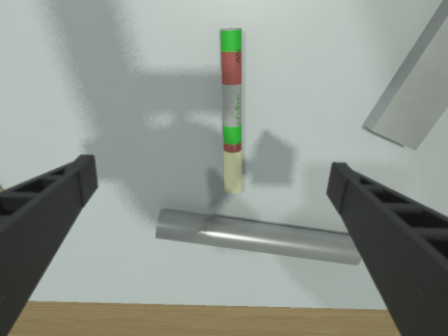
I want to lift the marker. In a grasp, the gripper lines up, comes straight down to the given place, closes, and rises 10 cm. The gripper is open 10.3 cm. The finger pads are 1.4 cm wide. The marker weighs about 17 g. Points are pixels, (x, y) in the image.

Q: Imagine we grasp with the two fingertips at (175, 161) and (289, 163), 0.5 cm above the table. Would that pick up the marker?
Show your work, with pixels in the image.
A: Way in: clear.
The fingers overlap it by 1.1 cm from their tips.
Width at the pads: 1.6 cm
Once gripped, the pads press on it head-on.
Weight: about 17 g
Center of mass: (232, 116), 4.4 cm horizontally from the middle of where it's gripped
The pads can hold that.
Answer: Yes.
